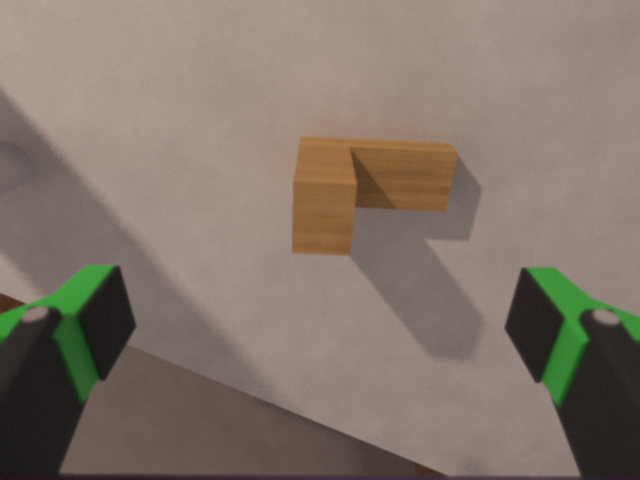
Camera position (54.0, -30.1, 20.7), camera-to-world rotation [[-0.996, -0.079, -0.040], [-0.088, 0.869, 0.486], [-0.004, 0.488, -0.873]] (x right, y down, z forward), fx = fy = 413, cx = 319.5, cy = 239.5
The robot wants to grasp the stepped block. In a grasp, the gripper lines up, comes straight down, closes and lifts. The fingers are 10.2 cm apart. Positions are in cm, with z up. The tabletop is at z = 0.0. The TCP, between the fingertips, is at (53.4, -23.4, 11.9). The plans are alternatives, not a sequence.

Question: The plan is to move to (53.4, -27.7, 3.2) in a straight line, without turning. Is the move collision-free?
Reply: Yes.

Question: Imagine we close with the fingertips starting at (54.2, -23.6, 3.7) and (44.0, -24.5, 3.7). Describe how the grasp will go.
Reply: A finger hits the stepped block on the way in.

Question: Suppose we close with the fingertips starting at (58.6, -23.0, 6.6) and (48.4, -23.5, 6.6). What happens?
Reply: The fingers miss it, and close on air.

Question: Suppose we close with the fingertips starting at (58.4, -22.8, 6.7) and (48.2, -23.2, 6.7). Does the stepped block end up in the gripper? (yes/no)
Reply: no

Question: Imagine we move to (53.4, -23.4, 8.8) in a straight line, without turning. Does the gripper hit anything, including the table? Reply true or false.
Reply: false
